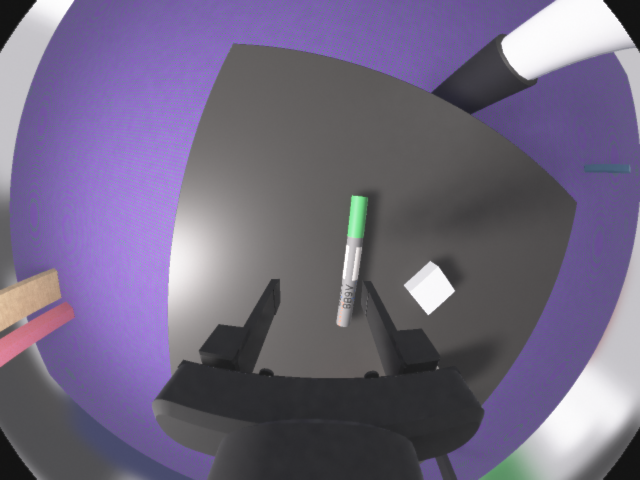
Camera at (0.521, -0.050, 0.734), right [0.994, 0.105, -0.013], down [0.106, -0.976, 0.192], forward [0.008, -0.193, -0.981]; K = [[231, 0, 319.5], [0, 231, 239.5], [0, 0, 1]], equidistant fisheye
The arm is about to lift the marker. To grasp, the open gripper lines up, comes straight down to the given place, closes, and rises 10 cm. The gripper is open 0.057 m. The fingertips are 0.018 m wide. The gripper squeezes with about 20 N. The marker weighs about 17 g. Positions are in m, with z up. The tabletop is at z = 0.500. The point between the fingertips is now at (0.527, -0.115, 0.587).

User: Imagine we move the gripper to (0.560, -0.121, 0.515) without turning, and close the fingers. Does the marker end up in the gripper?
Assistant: No

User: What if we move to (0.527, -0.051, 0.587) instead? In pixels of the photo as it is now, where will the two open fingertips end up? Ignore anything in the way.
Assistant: (287, 197) and (375, 199)

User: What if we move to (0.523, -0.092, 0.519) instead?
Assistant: (290, 238) and (350, 240)

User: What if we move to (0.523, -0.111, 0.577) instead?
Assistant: (277, 278) and (355, 280)

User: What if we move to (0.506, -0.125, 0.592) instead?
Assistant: (250, 301) and (331, 305)
